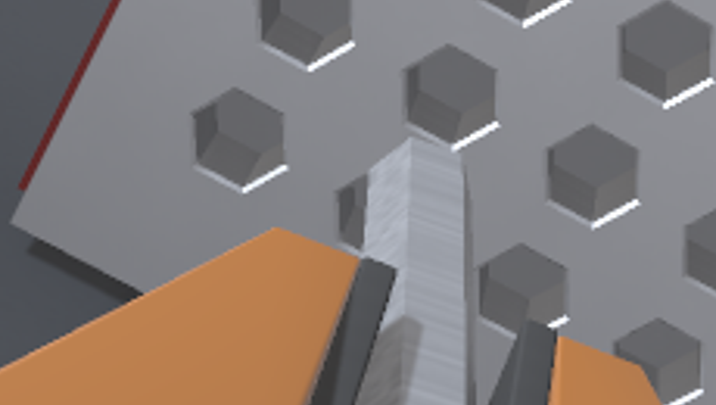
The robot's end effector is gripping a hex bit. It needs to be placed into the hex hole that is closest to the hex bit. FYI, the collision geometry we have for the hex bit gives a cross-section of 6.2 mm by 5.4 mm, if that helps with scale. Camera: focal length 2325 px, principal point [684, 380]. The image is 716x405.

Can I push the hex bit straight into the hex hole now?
Not yet. Swing the hex bit's back end 6° left, pivoting on its tip. Twist it 8° clockwise, as seen from its back end. Move the hex bit 1.0 mm closer to the camera. Then slide it straight in.
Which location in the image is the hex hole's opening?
[450, 97]
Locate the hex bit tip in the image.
[421, 184]
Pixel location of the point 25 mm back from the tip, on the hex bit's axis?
[415, 378]
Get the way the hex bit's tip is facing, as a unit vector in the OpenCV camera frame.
[-0.09, -0.45, 0.89]
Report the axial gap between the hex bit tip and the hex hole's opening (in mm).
14.6 mm
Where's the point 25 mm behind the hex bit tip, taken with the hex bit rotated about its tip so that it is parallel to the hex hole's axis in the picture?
[366, 350]
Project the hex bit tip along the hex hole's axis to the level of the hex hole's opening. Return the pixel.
[445, 111]
